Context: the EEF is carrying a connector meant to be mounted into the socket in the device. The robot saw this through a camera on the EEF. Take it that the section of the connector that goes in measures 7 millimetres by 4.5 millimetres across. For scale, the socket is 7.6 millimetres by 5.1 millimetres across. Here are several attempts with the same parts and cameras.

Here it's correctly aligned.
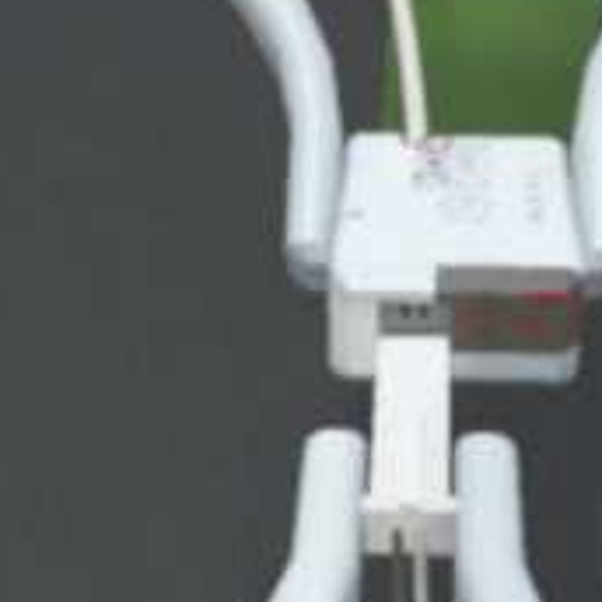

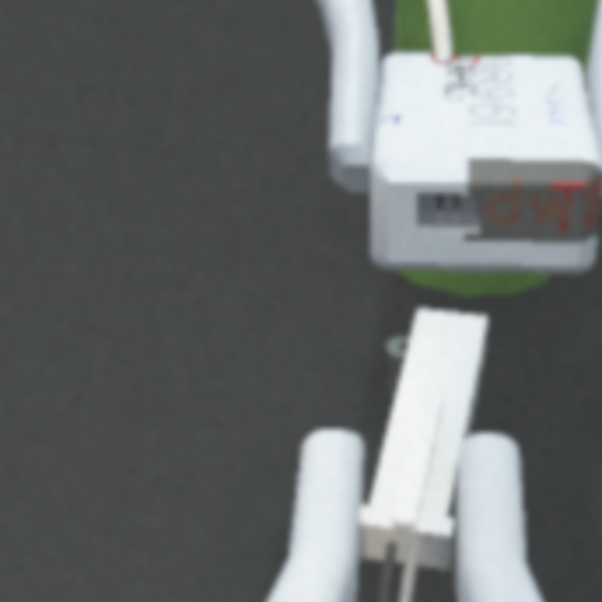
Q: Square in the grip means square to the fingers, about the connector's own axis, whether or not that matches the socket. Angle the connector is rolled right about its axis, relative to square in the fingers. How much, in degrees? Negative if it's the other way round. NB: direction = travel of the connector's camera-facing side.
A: -1
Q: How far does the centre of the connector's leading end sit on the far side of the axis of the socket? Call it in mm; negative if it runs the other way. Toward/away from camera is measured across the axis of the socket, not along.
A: -2
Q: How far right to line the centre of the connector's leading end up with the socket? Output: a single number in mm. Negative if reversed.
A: 0
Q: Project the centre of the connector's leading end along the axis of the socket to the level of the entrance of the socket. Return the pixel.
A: [449, 195]
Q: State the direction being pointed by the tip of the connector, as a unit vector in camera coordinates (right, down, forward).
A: [0.19, -0.75, 0.63]
